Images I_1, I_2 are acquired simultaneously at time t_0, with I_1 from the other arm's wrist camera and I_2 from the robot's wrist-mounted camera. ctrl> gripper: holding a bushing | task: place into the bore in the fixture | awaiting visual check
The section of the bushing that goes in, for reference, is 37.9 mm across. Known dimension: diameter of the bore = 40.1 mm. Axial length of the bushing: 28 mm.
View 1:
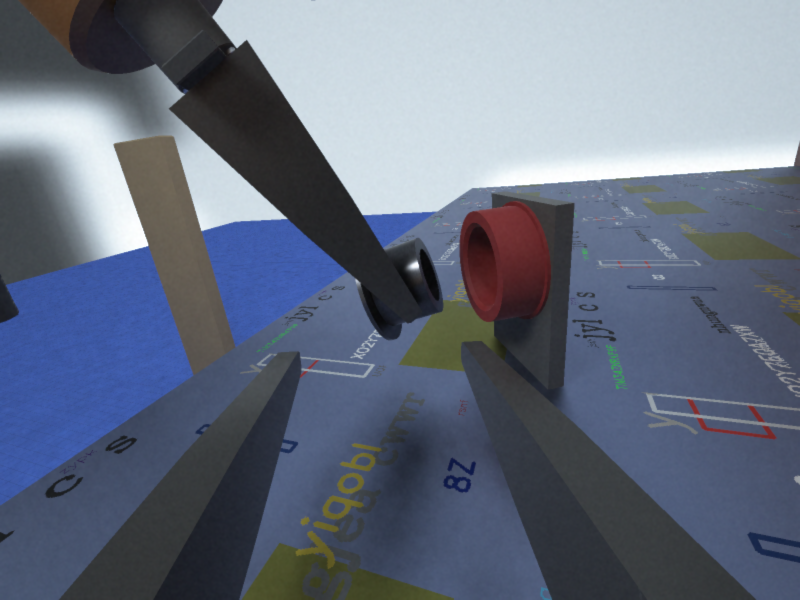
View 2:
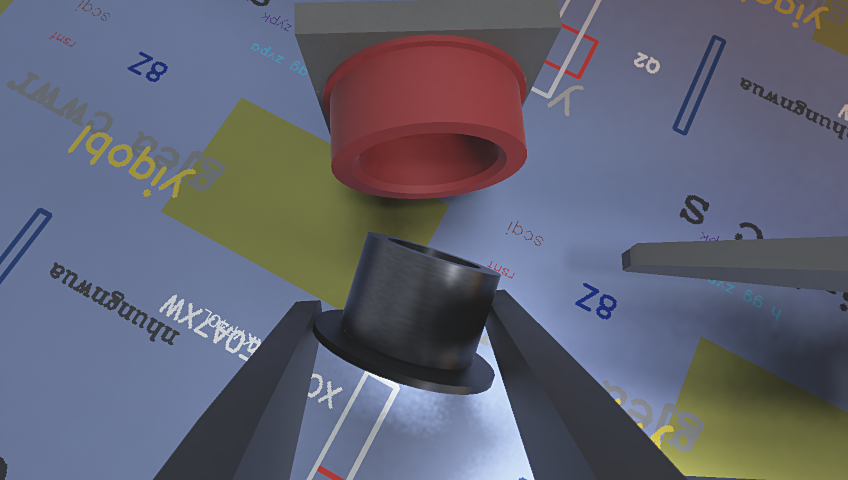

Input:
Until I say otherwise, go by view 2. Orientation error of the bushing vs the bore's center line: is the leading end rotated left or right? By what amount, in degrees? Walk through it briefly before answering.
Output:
Leading end at (434, 253)
20 mm back along its center line: (412, 322)
If it were straight, that would be at (439, 327)
The difference has a component of 27.3 px left
At about 3.71 px/mm, that's 27.3 / 3.71 = 7.4 mm
Its rear end leans asin(7.4 / 20) = 22° that way, so its leading end points right
Answer: right, 22°

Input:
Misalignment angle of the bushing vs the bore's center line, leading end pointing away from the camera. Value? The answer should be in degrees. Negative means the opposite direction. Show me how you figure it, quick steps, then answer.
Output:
If it were straight, the bushing would be seen about 79° from end-on
It's seen about 94° from end-on
Its rear end leans 94 - 79 = 15° farther from the camera, so its leading end points closer to the camera
Answer: -15

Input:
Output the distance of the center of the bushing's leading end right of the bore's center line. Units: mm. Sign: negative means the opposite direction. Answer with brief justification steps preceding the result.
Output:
Leading end at (434, 253), bore at (429, 168)
Gap along the axis ≈ 24.8 mm
Pushed straight in, it lands at (428, 167)
Its miss has a component of 0.6 px left
Scale that way ≈ 3.5 px/mm
Offset = 0.6 / 3.5 = 0.2 mm
Answer: -0.2
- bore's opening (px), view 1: (478, 267)
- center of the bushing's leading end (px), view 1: (429, 274)
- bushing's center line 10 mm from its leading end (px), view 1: (411, 280)
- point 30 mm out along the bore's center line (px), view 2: (436, 271)
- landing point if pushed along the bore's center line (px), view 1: (478, 266)

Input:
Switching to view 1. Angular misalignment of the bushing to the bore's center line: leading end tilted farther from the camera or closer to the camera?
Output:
closer

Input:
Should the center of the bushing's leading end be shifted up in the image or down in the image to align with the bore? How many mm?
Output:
down, 0.3 mm

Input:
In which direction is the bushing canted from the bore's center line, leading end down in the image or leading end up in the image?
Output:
up

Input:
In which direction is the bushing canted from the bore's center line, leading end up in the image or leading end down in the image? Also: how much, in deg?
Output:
up, 9°
